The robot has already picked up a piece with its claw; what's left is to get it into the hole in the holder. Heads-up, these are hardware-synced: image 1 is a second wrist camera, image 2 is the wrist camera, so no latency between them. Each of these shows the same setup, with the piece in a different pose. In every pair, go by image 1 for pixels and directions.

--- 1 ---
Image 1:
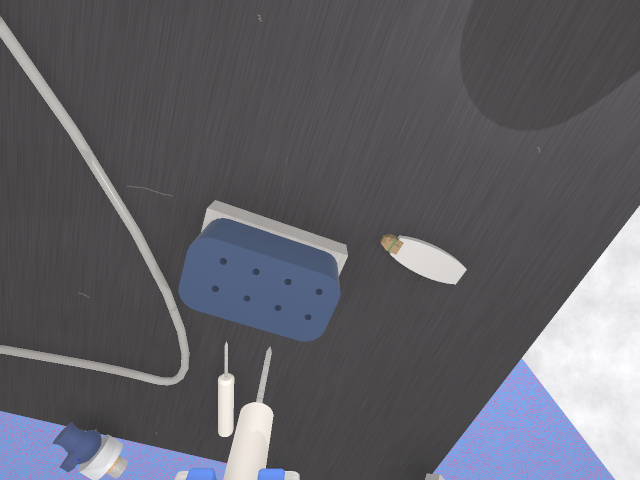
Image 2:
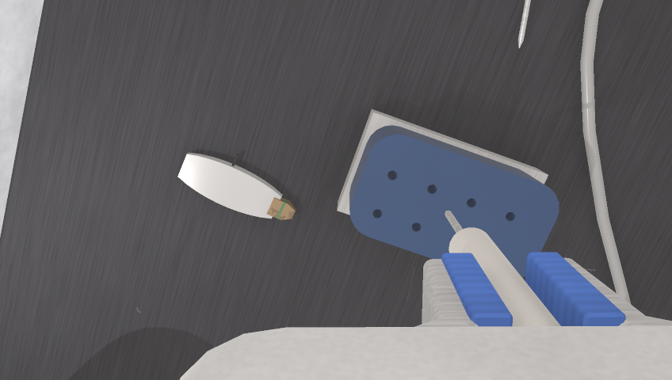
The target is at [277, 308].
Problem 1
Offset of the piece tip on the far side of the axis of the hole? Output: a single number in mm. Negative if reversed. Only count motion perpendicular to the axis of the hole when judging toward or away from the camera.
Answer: 0
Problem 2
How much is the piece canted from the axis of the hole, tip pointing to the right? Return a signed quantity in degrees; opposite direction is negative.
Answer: 0.0
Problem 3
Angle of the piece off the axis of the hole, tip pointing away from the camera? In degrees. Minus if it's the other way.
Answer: 0.0

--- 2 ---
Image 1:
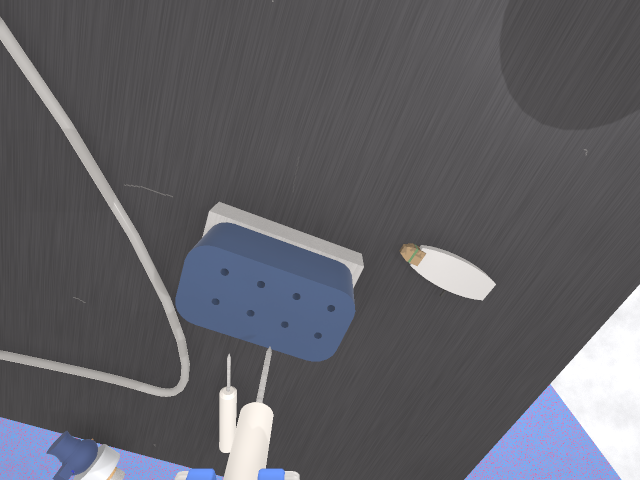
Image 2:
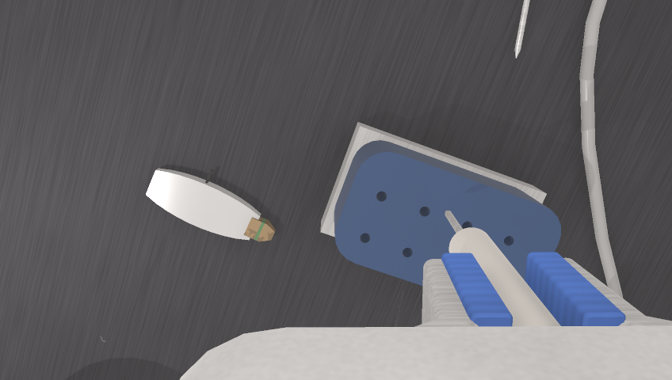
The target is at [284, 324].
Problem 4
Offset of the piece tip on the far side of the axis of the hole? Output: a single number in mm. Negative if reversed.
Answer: 4
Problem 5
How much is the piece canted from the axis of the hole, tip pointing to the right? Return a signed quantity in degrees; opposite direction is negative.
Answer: -1.9
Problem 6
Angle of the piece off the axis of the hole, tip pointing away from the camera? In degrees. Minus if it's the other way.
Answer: 0.9

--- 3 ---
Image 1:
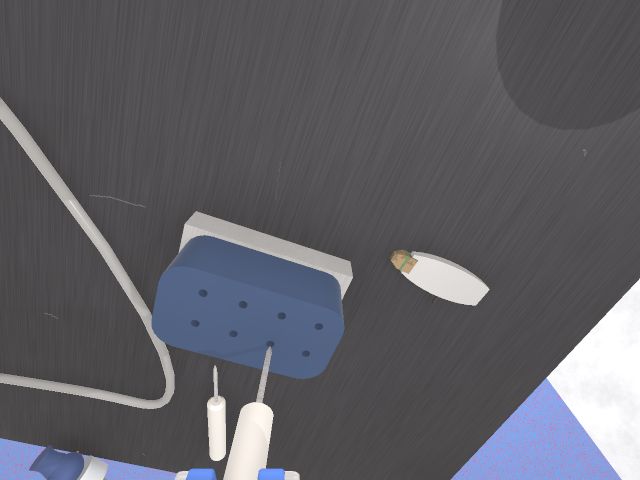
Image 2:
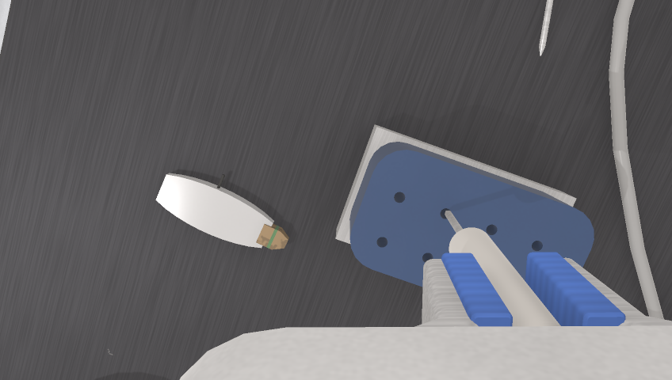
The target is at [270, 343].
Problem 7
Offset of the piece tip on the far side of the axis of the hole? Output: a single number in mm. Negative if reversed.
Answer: 1
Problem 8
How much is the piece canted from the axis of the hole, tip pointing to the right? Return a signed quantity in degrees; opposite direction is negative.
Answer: 0.7
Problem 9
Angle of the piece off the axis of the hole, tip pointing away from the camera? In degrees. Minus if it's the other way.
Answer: 3.3

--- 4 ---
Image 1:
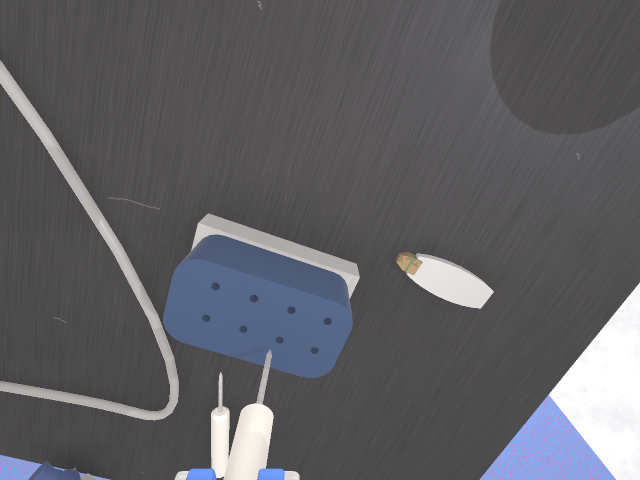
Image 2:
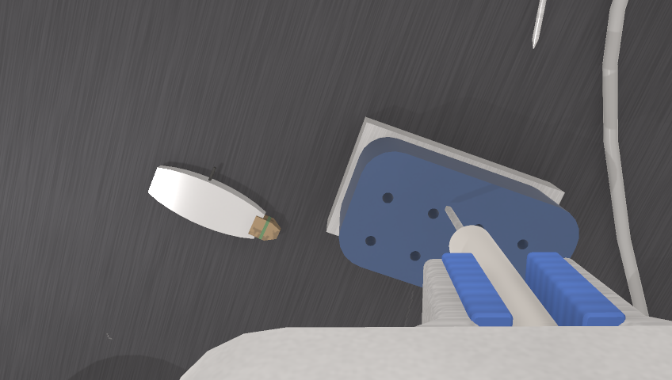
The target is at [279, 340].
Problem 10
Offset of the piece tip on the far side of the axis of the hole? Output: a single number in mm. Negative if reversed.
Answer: 4
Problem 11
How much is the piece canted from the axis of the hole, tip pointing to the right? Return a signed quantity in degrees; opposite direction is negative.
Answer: 0.0
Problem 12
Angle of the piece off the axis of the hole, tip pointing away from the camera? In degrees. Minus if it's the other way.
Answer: 0.0

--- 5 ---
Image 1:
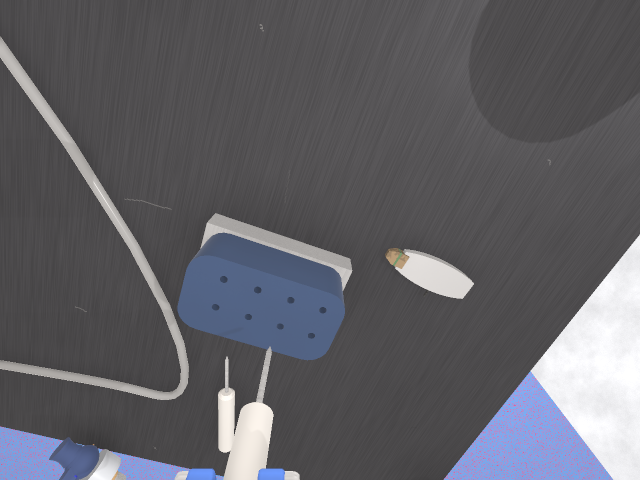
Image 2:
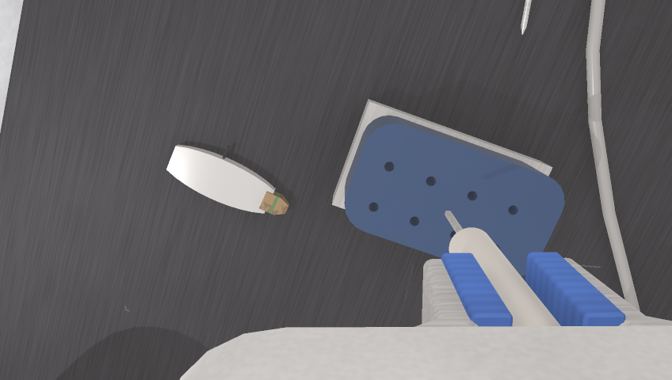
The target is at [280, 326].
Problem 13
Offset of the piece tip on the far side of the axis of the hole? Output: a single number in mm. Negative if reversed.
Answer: -5
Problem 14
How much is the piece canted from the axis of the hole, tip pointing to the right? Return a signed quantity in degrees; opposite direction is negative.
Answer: 0.0
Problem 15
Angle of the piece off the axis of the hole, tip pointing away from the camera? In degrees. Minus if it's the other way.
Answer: 0.0
